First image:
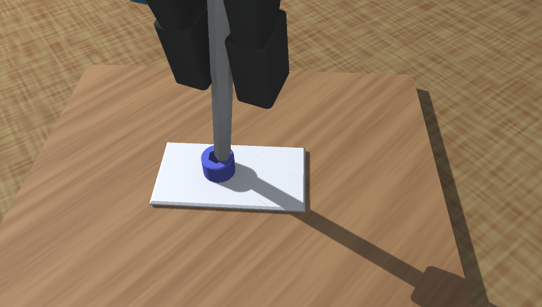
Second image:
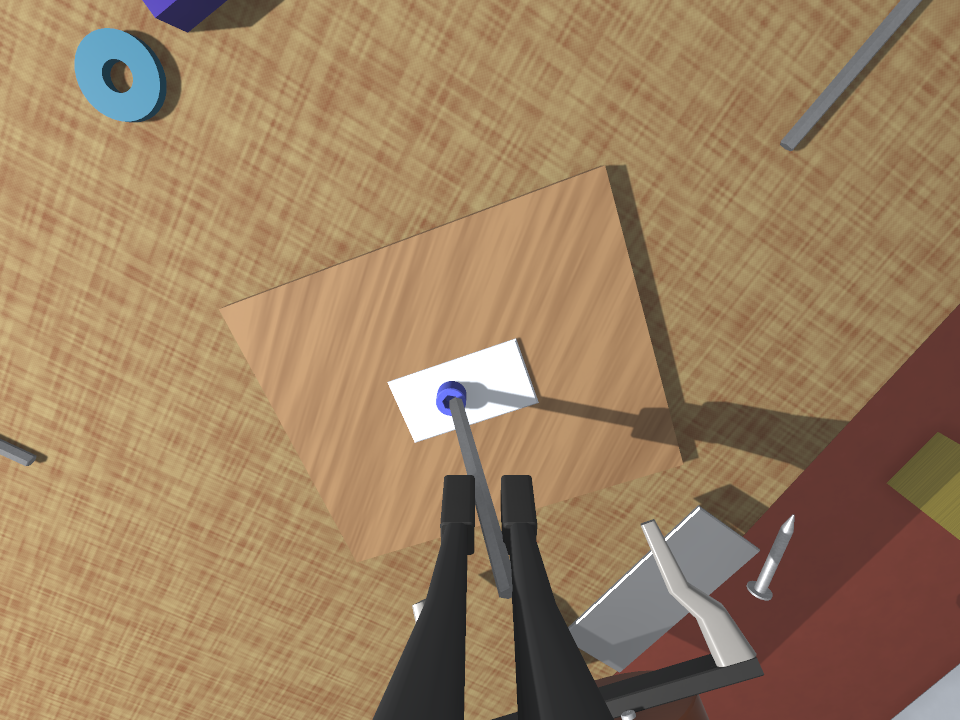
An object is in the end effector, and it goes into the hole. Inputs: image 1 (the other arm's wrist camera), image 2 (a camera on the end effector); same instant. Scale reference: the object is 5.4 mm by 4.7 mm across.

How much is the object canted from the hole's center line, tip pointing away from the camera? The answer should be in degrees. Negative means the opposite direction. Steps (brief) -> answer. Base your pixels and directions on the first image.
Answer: Tip at (222, 155)
50 mm back along its center line: (222, 69)
If it were straight, that would be at (205, 25)
The difference has a component of 36.9 px towards the camera
At about 2.41 px/mm, that's 36.9 / 2.41 = 15.3 mm
Its tail end leans asin(15.3 / 50) = 18° that way, so its tip points away from the camera
Final answer: +18

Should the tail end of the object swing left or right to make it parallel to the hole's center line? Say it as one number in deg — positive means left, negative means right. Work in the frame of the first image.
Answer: +3

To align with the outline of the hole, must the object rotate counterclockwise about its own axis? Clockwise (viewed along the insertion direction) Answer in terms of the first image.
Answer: yes

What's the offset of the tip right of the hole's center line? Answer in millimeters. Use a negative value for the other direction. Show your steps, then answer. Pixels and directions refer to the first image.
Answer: Tip at (222, 155), hole at (217, 156)
Gap along the axis ≈ 0.8 mm
Pushed straight in, it lands at (222, 156)
Its miss has a component of 5.1 px right
Scale that way ≈ 2.95 px/mm
Offset = 5.1 / 2.95 = 1.7 mm
Final answer: +1.7
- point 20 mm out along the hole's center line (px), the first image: (211, 113)
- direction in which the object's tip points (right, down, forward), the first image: [-0.09, 0.41, 0.91]
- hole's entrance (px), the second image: (450, 402)
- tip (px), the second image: (455, 402)
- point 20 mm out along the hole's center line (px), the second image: (447, 427)
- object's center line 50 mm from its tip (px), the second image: (484, 505)
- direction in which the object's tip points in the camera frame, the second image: [-0.21, -0.54, 0.81]
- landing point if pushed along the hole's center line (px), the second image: (455, 401)

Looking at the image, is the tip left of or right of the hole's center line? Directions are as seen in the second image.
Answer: right

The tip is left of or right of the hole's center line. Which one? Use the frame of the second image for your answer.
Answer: right

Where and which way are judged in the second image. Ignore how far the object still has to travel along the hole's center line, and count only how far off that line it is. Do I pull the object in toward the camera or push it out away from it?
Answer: Push it out away from the camera, 0.7 mm.
